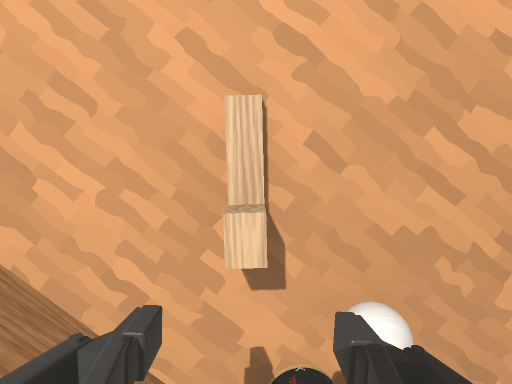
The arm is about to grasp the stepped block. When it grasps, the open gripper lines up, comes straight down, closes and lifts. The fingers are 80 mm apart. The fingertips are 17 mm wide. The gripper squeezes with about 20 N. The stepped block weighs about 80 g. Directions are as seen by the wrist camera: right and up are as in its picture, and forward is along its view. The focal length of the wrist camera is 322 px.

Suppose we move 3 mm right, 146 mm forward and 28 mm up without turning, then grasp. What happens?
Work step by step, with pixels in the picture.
Open fingertips: (211, 229) and (298, 232)
Their height above the table: 11 mm
Way in: clear.
The fingers overlap it by 50 mm from their tips.
Width at the pads: 34 mm
Once gripped, the pads press on it about 5° from head-on.
Weight: about 80 g
Center of mass: (245, 202), 28 mm horizontally from the middle of where it's gripped
The pads can hold that.
Answer: It's held firmly, and lifts cleanly.

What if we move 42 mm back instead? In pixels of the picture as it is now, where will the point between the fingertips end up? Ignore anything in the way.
(245, 381)

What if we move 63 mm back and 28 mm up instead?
(242, 324)

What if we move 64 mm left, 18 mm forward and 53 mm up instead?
(125, 211)
